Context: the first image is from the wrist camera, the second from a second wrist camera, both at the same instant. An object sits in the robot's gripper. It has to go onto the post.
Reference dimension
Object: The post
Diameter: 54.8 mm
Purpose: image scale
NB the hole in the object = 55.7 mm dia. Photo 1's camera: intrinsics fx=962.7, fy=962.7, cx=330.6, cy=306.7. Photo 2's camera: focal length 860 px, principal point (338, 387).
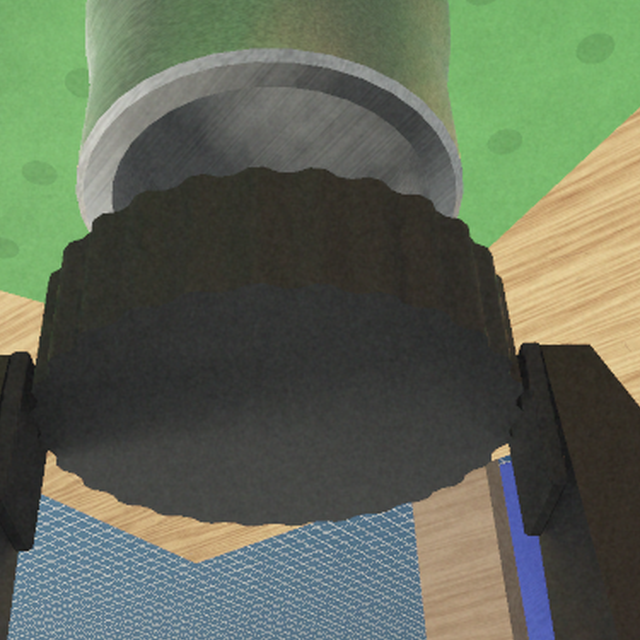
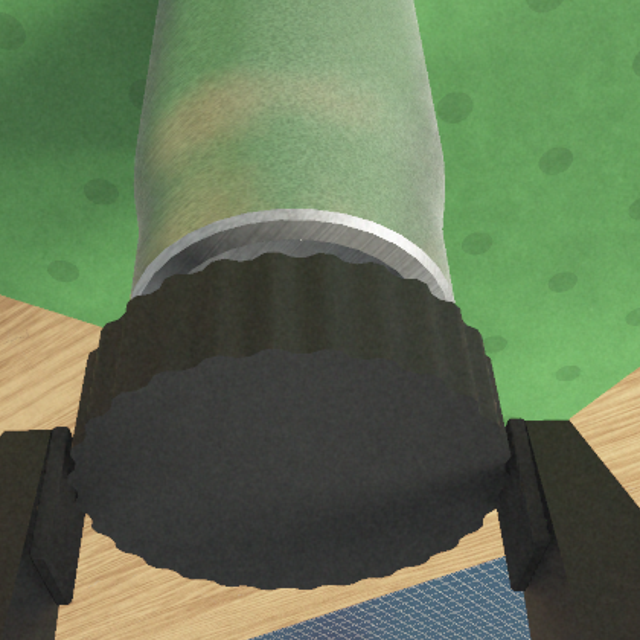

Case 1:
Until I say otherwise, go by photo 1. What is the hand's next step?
Move the object 0.6 mm left and 4.6 mm towards the camera. Then guide it straight on.
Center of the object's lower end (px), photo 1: (278, 324)
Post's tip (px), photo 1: (272, 210)
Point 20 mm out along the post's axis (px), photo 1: (273, 323)
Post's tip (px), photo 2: (294, 338)
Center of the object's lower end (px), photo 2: (291, 402)
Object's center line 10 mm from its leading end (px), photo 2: (292, 457)
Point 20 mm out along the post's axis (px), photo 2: (296, 437)
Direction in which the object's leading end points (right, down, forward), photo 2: [-0.05, -0.78, 0.63]
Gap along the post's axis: 16.8 mm
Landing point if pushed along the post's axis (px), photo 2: (290, 320)
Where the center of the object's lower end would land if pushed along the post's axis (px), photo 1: (276, 232)
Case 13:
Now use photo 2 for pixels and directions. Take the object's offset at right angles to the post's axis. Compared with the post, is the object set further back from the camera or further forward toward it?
Further forward
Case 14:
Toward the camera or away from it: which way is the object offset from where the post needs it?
Toward
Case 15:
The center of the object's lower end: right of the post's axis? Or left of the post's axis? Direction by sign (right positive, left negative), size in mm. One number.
-0.6
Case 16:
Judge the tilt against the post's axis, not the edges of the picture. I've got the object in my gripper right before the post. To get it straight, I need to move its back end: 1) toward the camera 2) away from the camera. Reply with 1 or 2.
2
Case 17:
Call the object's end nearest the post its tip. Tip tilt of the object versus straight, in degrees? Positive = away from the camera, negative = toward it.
+1.6°
